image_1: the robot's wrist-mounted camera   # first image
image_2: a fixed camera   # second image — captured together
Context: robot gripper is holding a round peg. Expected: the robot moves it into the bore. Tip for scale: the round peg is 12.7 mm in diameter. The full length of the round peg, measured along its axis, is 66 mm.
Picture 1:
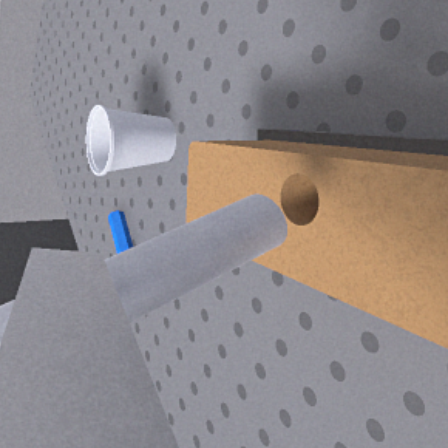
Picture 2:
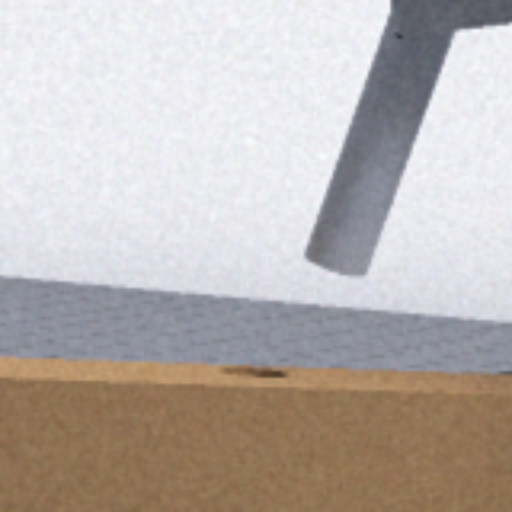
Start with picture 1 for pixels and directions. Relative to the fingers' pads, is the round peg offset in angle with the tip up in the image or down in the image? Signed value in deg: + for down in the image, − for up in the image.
-10
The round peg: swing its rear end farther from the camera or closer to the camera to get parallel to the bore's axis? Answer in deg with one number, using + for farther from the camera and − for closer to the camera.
7
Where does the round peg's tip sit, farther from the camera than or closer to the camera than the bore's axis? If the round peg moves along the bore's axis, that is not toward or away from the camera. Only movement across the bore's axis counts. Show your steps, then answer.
Picture 1: tip at (263, 220), bore at (298, 199)
Picture 2: tip at (335, 263), bore at (254, 372)
Let g be the gap along the axis, d the offset away from picture 1's camera, and s the offset downward in picture 1
s ≈ 4.6 mm
In picture 1 it looks 7.6 mm out along the axis: 0.75 g + 0.66 d - 0.01 s = 7.6
In picture 2 it looks 21.6 mm out along the axis: 0.99 g - 0.05 d - 0.1 s = 21.6
Solving: g = 21.6 mm, d = -13.0 mm
=> closer
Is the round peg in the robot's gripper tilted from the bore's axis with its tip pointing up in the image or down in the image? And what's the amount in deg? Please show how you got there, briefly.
Tip at (263, 220)
30 mm back along its center line: (159, 270)
If it were straight, that would be at (142, 228)
The difference has a component of 41.7 px down in the image
At about 4.93 px/mm, that's 41.7 / 4.93 = 8.5 mm
Its rear end leans asin(8.5 / 30) = 16° that way, so its tip points up in the image
=> 16° up
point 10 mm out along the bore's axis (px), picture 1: (266, 201)
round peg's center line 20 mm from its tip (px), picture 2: (371, 164)
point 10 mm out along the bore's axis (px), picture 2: (258, 321)
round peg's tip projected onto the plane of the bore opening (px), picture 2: (324, 375)
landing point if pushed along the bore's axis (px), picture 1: (339, 215)
